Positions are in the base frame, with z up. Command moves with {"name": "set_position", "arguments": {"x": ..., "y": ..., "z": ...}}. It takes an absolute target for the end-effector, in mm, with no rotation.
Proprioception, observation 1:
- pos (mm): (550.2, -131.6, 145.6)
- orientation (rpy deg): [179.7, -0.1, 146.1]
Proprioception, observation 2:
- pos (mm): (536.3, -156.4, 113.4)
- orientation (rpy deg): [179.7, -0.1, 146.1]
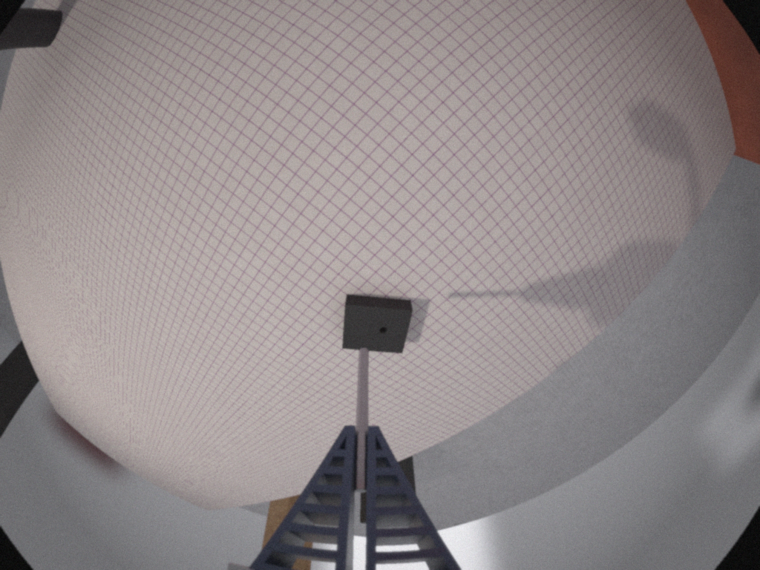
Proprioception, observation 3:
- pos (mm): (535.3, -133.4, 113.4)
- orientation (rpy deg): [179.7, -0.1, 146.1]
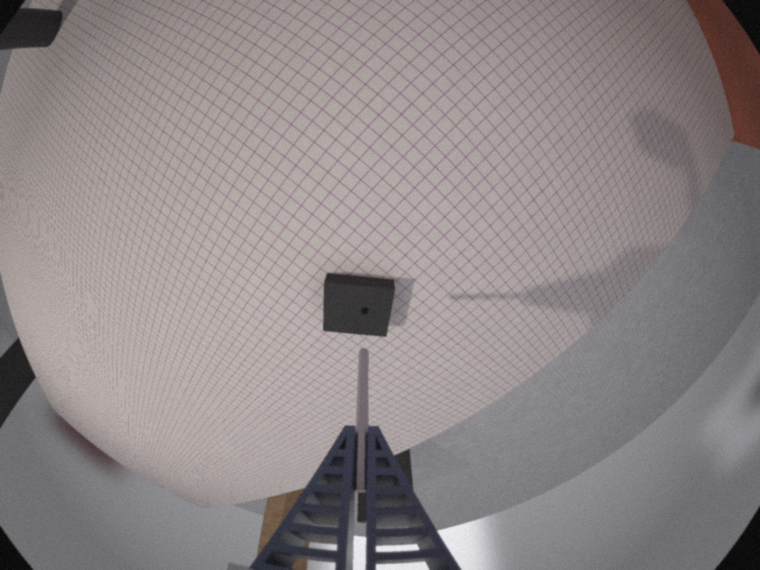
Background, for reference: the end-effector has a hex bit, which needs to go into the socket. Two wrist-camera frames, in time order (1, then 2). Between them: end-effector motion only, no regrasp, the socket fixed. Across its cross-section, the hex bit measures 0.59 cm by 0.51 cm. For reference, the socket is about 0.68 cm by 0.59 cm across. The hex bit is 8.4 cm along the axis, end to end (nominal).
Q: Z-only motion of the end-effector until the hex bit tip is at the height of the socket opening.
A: {"name": "set_position", "arguments": {"x": 535.3, "y": -133.4, "z": 69.2}}
